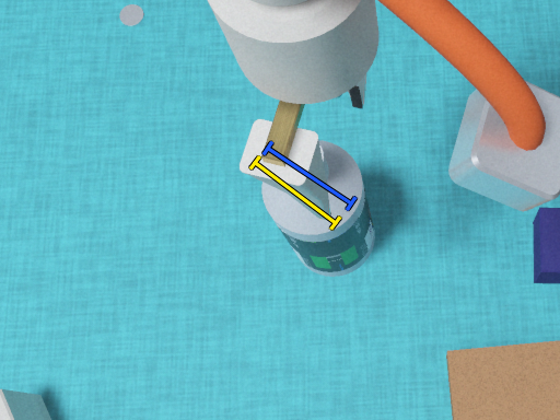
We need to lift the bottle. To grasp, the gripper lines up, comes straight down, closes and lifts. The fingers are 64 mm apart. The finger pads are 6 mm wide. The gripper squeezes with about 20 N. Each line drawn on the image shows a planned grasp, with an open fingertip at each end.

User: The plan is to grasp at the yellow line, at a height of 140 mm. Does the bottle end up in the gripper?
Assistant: No
